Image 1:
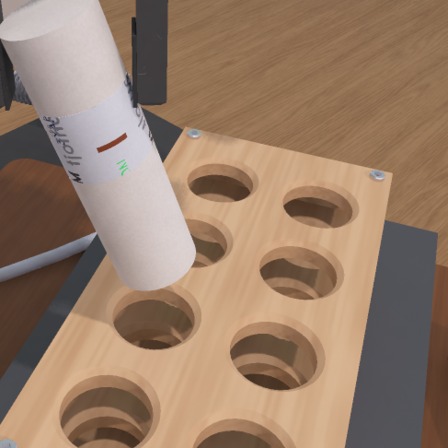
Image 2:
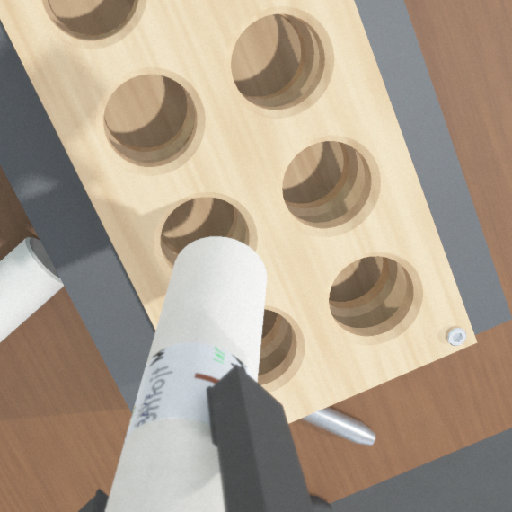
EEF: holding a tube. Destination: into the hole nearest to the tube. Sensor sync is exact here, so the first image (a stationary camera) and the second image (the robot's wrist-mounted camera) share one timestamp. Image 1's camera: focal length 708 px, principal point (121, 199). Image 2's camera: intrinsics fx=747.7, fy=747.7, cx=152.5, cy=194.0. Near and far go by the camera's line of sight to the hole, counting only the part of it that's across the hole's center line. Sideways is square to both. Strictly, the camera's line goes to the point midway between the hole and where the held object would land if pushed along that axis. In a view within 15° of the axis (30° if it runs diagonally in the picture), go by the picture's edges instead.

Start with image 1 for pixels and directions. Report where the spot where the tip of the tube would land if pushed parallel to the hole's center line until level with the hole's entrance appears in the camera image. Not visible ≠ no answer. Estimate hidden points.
(154, 315)

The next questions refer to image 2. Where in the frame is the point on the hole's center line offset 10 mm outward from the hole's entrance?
(210, 254)

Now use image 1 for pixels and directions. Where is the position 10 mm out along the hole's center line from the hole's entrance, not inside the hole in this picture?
(155, 290)

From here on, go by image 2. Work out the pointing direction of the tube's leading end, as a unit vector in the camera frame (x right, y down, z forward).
[0.19, -0.49, 0.85]

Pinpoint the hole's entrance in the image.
(205, 242)

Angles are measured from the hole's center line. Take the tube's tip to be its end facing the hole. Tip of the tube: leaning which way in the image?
Right

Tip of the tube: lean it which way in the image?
Left

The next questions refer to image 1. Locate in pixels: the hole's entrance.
(153, 312)

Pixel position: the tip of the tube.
(157, 262)

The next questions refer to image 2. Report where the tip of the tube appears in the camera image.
(220, 273)

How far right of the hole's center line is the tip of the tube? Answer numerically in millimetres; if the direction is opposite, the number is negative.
0.4

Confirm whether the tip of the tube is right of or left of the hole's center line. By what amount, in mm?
0.4 mm right

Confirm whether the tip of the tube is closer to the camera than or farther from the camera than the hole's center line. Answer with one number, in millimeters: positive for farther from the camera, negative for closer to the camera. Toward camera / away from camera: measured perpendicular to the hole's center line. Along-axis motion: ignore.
0.8

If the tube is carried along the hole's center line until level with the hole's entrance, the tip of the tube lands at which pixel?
(208, 244)

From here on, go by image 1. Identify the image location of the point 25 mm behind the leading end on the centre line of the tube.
(128, 198)

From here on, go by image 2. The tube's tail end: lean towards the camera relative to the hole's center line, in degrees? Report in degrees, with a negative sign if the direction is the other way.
-9

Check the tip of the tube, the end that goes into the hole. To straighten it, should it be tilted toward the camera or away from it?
Away from it

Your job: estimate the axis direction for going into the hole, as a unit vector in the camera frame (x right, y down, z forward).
[-0.06, -0.27, 0.96]

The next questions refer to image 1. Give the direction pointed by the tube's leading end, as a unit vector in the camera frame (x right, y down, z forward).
[0.34, 0.74, 0.58]

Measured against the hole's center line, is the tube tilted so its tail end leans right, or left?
left

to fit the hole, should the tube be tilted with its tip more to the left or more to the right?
left
